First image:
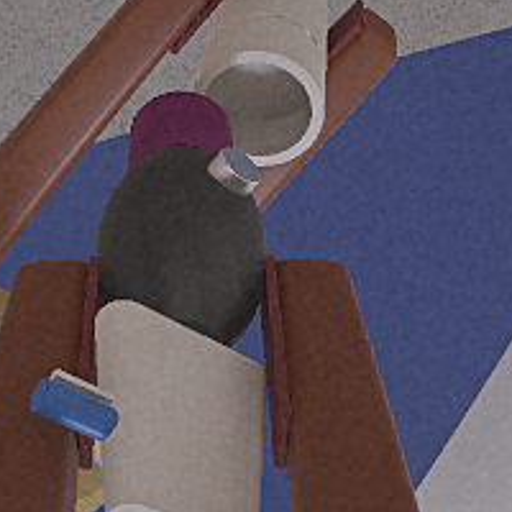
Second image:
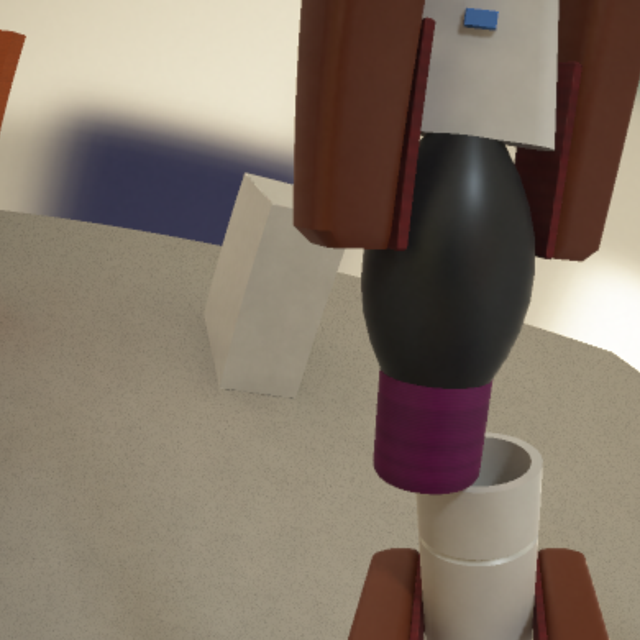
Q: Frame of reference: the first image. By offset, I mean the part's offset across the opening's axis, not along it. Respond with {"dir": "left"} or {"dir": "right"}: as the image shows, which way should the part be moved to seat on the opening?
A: {"dir": "right"}
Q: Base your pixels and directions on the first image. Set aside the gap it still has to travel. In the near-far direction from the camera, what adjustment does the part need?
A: Move it nearer the camera.
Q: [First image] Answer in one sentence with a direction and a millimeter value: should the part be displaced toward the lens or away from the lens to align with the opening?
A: It should be displaced 3.3 mm toward the lens.
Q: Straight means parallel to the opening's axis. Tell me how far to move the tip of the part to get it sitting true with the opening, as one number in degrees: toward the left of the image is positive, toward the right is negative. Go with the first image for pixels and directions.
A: -8°
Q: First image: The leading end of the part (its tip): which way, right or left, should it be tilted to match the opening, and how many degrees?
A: Right, 8°
